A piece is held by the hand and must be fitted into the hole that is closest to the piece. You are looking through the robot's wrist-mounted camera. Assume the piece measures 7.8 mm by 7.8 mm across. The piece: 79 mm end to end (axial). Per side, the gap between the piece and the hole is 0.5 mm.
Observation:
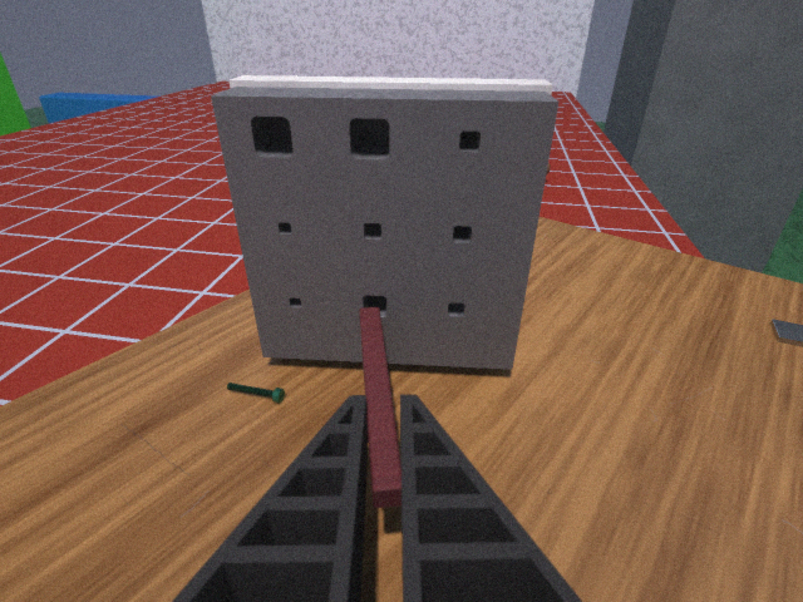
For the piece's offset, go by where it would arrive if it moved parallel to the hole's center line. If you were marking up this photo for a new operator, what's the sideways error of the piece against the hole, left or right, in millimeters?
Left, 1 mm
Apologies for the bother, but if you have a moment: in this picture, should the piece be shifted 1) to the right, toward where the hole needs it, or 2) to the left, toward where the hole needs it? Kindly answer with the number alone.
1
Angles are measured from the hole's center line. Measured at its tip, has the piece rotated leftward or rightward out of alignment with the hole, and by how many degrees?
Leftward, 11°
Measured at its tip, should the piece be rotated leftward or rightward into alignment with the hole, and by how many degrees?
Rightward, 11°
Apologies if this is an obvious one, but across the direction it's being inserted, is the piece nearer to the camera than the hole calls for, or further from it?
further
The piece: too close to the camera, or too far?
Too far
